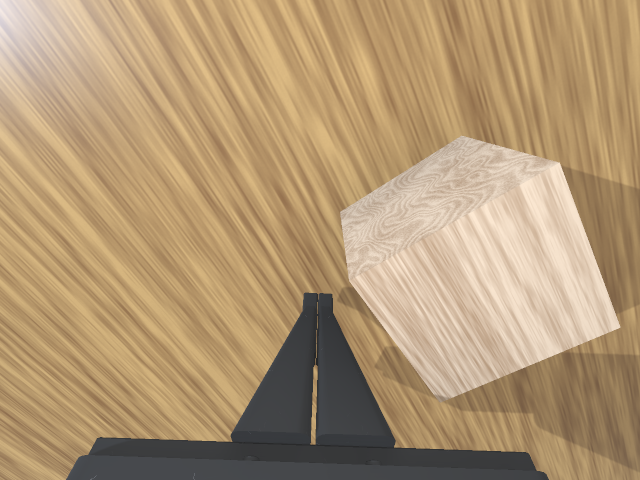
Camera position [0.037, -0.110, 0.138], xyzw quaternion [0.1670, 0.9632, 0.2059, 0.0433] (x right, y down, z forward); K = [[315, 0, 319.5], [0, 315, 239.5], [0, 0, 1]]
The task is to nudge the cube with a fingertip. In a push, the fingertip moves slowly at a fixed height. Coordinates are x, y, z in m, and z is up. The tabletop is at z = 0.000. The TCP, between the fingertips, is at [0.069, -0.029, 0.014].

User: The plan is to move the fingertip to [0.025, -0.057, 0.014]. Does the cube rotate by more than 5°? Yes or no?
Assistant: Yes
